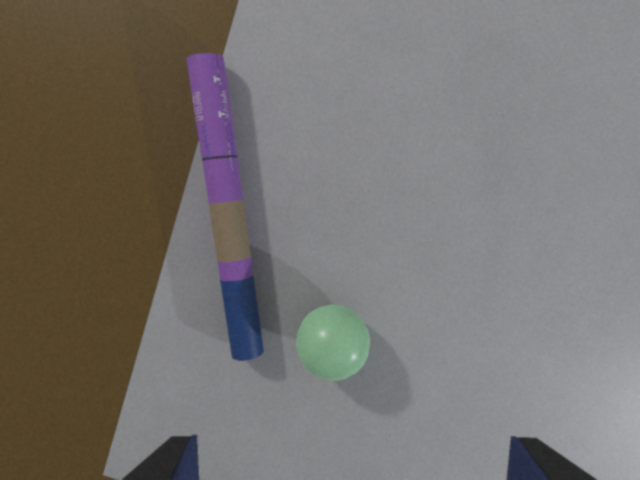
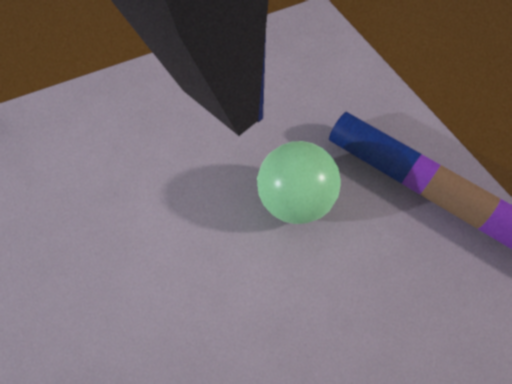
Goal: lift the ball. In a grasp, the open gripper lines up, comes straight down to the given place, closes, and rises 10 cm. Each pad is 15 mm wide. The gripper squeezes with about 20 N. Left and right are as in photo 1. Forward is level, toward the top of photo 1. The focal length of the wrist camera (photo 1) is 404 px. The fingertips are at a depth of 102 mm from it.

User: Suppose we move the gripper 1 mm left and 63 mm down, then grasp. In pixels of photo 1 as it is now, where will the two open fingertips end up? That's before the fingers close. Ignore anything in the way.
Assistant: (241, 350) and (433, 351)

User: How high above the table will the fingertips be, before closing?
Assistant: 45 mm

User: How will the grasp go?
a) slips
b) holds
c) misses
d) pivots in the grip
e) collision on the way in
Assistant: c
